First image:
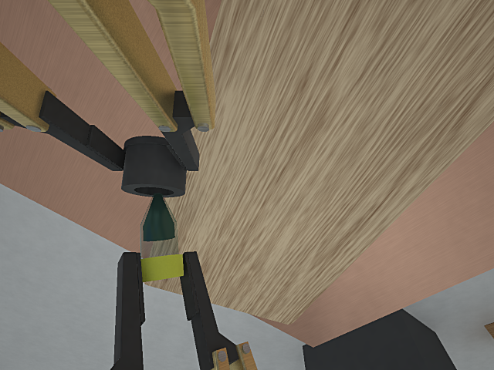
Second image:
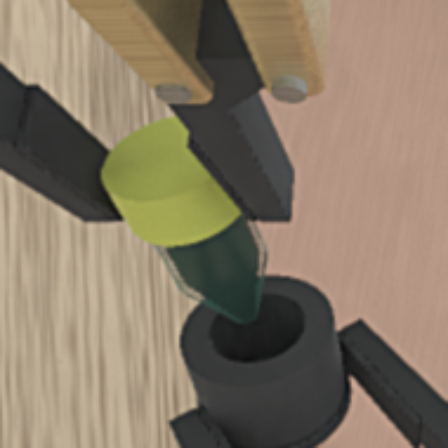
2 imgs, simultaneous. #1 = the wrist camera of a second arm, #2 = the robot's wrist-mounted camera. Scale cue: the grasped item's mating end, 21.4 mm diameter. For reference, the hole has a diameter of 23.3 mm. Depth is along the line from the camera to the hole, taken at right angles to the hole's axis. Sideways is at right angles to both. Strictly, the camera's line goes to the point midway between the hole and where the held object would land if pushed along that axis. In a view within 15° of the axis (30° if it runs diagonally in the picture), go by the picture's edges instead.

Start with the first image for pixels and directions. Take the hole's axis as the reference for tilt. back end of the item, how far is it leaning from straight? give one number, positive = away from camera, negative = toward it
-5°

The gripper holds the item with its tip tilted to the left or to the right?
The tip is tilted to the left.

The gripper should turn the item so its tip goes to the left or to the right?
So the tip goes to the right.

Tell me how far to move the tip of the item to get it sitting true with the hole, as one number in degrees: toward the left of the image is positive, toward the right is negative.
-7°

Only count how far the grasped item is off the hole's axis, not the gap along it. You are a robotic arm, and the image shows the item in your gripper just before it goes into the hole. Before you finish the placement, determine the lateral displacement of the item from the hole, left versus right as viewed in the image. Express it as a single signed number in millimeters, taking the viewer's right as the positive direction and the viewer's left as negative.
+2.1 mm

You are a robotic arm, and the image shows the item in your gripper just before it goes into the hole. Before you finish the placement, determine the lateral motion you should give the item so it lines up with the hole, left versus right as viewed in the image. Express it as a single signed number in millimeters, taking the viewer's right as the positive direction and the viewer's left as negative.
-2.1 mm

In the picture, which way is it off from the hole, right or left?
right

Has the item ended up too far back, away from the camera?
Yes

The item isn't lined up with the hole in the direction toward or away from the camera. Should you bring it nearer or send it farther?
Nearer
